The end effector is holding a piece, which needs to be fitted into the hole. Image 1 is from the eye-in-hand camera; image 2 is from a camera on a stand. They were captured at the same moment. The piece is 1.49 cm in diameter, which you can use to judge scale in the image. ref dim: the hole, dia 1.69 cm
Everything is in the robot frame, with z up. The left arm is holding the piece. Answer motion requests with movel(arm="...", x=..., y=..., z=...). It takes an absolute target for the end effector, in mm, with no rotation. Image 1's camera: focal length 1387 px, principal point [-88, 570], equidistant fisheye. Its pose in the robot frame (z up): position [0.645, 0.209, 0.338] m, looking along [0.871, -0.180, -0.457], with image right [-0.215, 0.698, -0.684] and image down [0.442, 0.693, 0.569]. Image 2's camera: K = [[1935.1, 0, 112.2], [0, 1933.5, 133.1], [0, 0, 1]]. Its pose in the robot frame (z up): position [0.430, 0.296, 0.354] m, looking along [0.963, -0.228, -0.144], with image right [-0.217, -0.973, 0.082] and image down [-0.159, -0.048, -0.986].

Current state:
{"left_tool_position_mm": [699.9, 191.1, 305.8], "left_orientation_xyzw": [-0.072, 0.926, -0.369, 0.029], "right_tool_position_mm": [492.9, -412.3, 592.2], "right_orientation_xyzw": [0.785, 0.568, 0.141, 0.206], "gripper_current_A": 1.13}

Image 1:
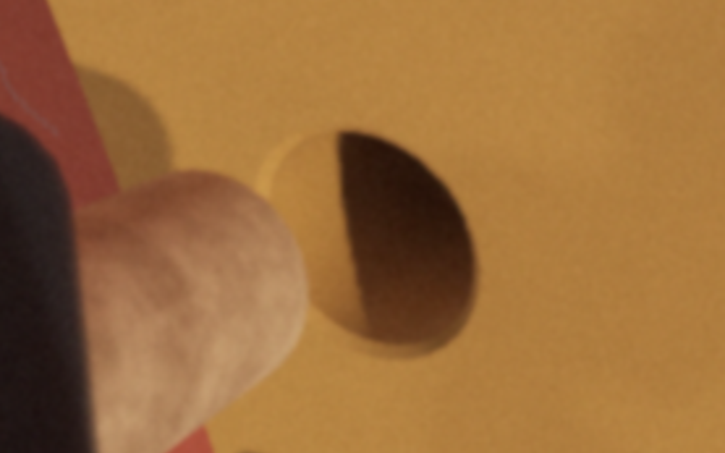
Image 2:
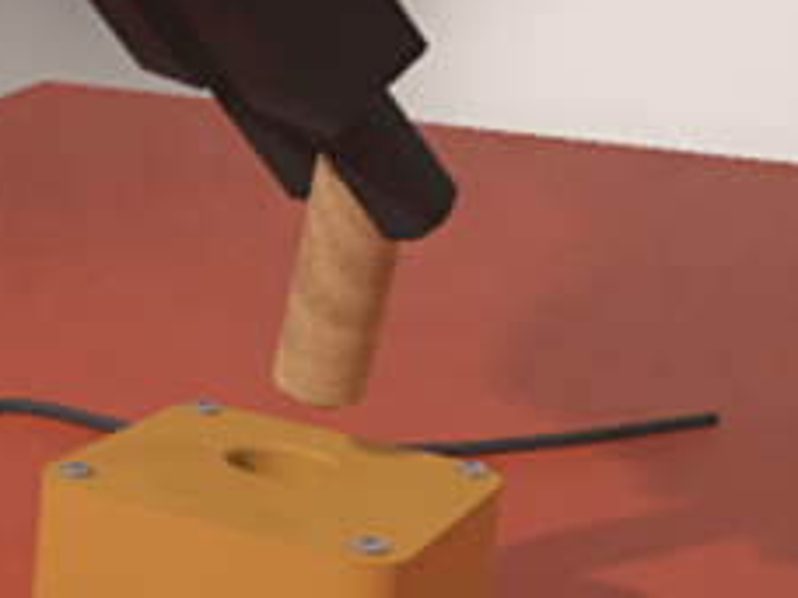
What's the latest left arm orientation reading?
[-0.072, 0.926, -0.369, 0.029]
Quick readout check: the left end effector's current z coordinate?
305.8 mm
